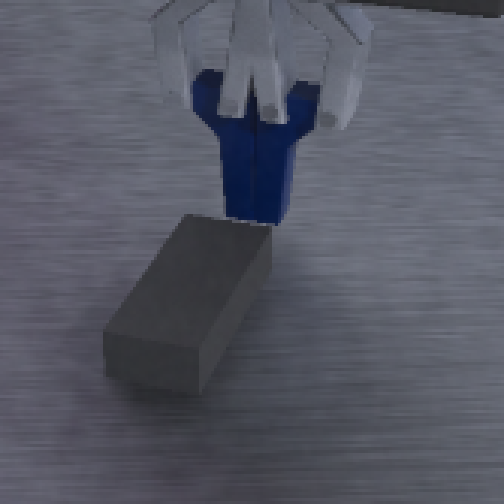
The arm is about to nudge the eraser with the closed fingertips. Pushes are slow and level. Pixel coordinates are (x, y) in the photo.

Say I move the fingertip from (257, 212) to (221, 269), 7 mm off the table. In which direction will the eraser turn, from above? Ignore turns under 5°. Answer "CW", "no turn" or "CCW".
no turn
